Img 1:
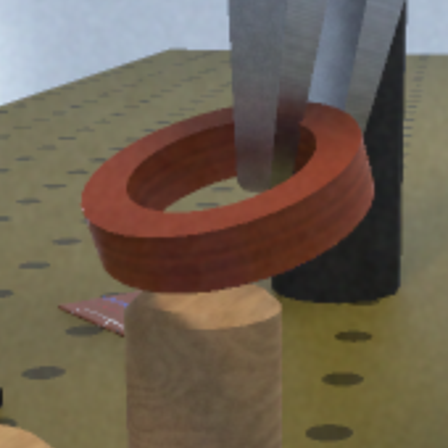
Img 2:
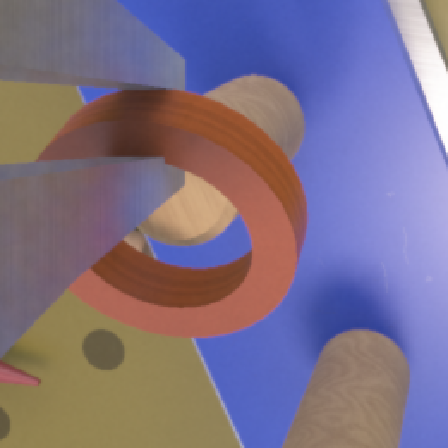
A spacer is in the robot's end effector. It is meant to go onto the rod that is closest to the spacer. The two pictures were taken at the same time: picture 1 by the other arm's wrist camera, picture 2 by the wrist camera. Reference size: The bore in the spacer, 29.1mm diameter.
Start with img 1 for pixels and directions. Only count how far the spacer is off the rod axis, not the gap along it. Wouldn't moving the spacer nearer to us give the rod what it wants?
No
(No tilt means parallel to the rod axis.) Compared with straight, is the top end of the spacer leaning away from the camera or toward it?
Toward
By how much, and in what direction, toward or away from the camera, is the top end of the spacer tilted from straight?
16° toward the camera
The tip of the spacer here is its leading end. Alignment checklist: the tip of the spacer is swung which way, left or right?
right
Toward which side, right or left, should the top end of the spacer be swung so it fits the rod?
right
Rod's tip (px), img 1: (203, 295)
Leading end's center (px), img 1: (237, 217)
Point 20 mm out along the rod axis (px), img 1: (201, 169)
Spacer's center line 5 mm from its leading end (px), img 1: (229, 189)
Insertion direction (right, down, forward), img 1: [-0.02, 0.98, 0.19]
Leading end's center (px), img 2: (178, 200)
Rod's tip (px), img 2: (172, 185)
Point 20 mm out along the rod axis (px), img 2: (124, 221)
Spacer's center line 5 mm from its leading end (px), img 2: (168, 220)
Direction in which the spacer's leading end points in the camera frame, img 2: [0.12, -0.54, 0.84]
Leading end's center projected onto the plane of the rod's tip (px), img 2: (205, 179)
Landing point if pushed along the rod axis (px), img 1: (238, 300)
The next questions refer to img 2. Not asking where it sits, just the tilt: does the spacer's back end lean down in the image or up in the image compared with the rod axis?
Down
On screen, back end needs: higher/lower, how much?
Higher, 21°
